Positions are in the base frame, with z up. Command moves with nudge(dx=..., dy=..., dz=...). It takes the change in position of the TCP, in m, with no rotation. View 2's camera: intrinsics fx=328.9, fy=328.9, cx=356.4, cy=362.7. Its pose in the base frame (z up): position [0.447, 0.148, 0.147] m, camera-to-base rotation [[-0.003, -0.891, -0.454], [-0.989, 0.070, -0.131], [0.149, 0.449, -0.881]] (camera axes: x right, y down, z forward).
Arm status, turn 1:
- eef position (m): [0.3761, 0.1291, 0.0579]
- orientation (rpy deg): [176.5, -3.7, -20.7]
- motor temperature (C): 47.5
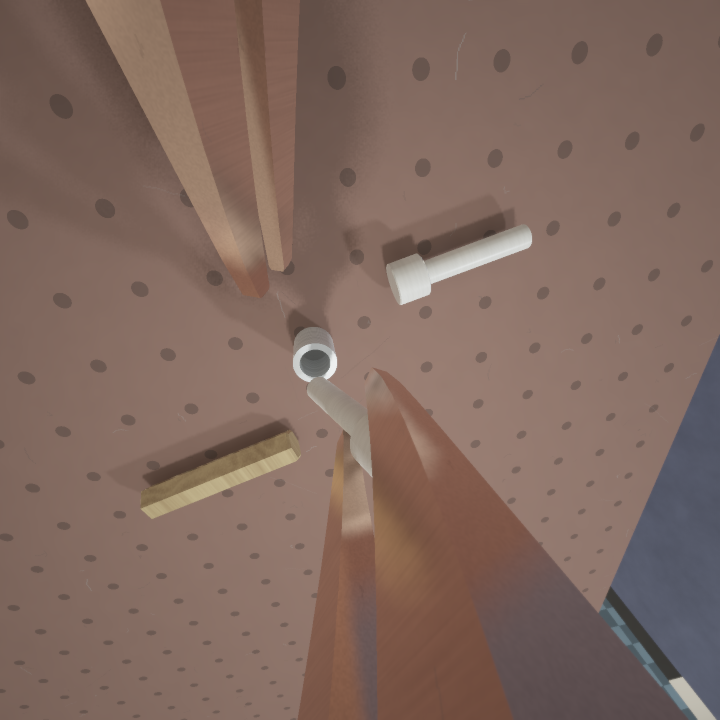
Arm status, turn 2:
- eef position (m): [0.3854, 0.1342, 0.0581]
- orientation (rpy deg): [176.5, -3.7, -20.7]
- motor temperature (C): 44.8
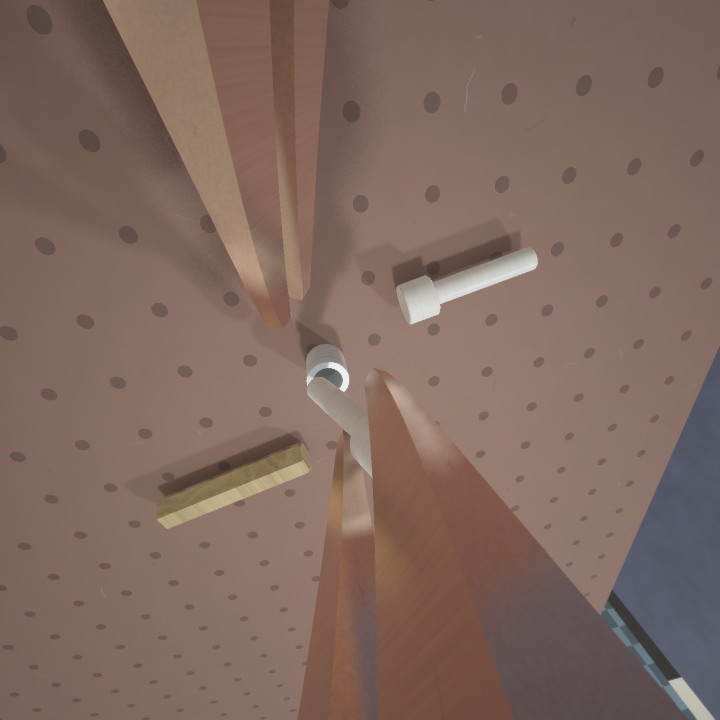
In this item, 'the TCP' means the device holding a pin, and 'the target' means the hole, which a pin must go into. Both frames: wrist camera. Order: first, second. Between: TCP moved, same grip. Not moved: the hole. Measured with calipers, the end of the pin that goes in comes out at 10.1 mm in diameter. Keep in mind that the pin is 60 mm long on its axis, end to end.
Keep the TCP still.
nudge(dx=0.0000, dy=0.0000, dz=0.0000)
